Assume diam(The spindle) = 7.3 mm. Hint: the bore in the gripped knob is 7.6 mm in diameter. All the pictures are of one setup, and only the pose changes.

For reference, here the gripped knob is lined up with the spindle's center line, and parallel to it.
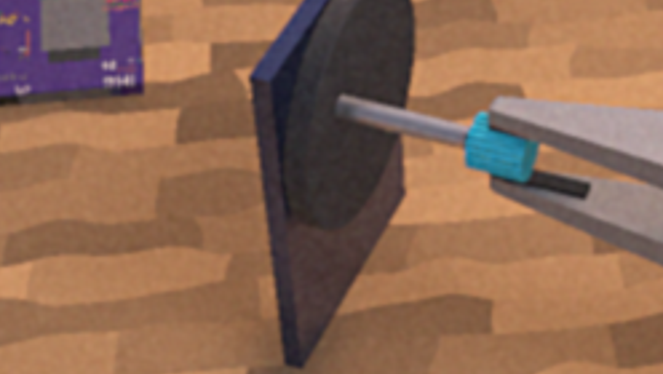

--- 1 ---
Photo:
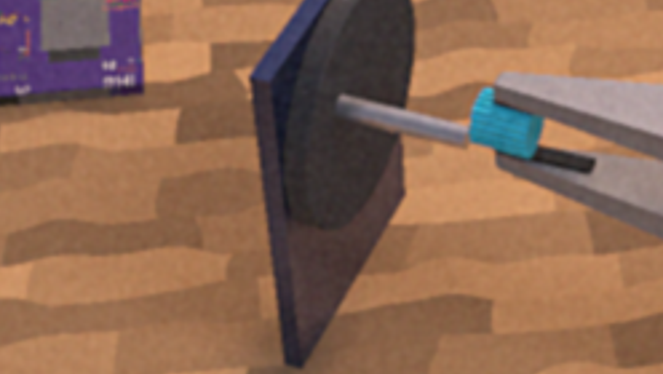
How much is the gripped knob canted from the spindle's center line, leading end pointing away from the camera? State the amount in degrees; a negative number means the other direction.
1

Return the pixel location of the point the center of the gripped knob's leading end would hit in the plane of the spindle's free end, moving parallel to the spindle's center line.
(473, 114)

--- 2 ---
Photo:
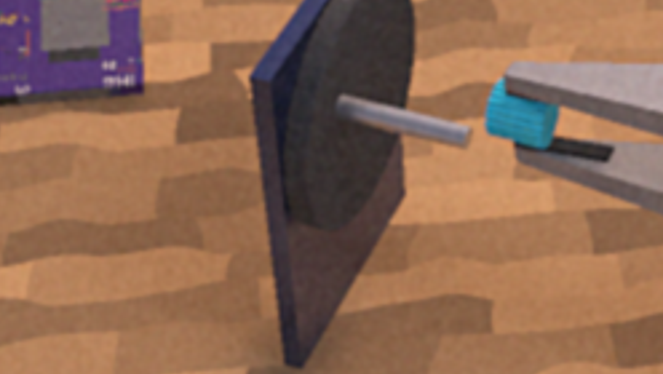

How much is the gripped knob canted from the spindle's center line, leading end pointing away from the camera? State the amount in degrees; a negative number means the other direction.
0

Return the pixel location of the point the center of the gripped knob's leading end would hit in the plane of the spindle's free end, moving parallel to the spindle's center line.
(477, 102)

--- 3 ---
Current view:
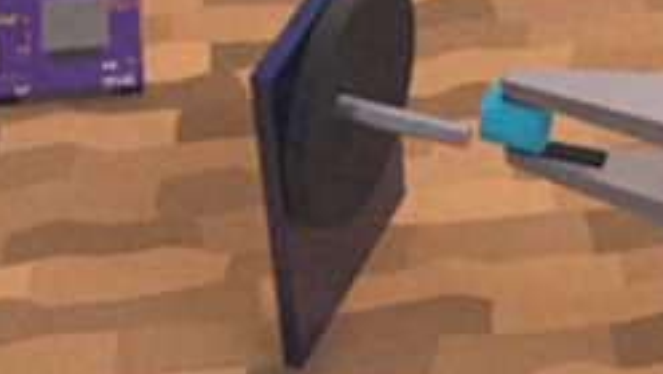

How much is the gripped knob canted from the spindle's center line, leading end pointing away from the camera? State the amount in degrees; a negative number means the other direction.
0

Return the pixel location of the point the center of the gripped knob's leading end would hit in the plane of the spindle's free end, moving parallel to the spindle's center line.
(468, 108)

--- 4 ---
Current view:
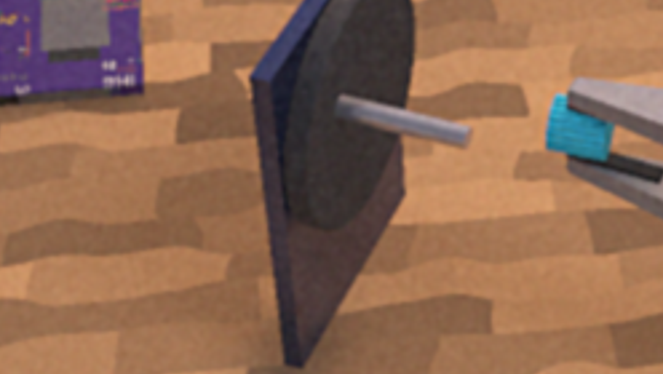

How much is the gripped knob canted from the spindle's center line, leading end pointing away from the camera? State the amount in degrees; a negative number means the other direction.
-4

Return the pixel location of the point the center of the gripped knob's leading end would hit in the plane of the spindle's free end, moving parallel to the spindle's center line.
(481, 104)

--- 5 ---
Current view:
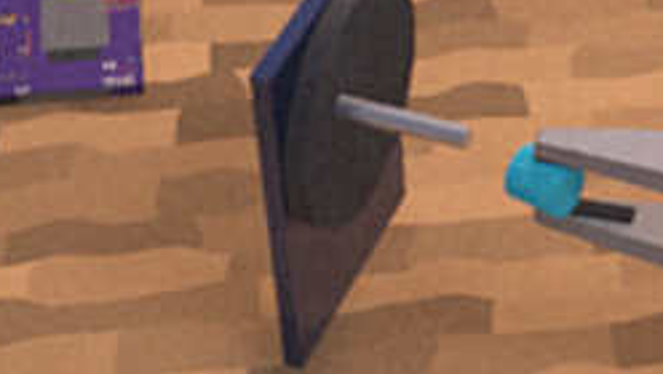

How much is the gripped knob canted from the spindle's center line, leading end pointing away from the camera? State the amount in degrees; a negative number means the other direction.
14

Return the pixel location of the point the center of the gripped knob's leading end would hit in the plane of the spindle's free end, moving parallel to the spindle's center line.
(467, 156)

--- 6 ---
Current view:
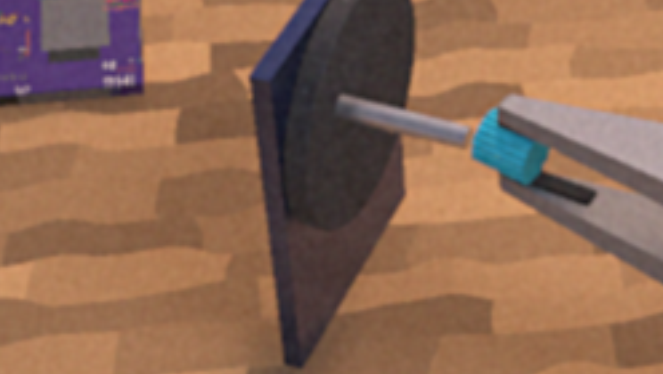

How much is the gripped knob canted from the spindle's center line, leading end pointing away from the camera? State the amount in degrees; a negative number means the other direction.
6

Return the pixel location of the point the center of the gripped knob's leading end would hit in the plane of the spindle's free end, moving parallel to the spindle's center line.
(469, 129)

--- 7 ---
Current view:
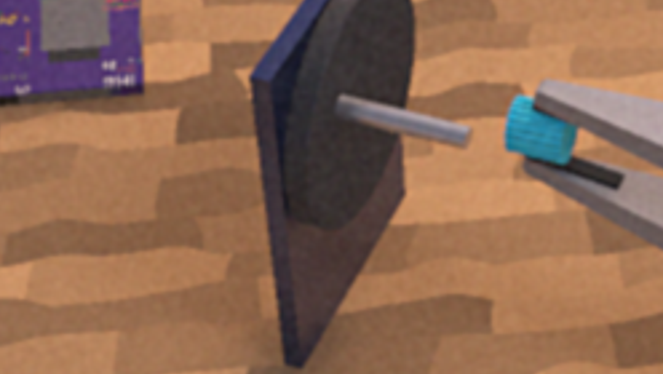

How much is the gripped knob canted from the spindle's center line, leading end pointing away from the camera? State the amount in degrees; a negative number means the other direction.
2

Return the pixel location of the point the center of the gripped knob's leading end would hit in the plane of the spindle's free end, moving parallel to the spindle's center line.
(476, 114)
